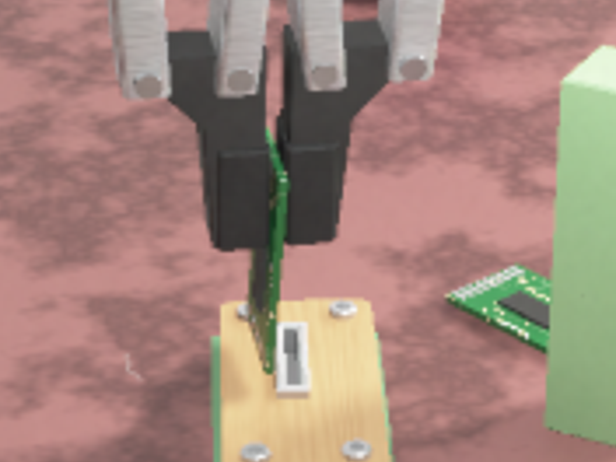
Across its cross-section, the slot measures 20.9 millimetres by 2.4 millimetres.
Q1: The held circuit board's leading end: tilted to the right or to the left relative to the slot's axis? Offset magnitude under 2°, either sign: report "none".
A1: Left
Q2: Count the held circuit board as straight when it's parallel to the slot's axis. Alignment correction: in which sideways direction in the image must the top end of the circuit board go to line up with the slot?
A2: Left
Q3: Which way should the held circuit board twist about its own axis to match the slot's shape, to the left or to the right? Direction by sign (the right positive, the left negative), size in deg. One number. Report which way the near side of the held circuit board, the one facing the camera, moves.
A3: -8
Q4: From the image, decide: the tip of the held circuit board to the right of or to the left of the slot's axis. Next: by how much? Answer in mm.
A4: 5.6 mm left
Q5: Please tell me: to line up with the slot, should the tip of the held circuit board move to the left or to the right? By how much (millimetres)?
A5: 5.6 mm right
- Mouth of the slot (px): (291, 353)
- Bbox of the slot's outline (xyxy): [282, 325, 299, 383]
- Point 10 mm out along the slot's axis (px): (291, 304)
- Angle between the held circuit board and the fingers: 6°
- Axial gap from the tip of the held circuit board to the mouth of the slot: 1.7 mm
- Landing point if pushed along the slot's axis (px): (259, 353)
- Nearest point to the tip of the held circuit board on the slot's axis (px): (291, 345)
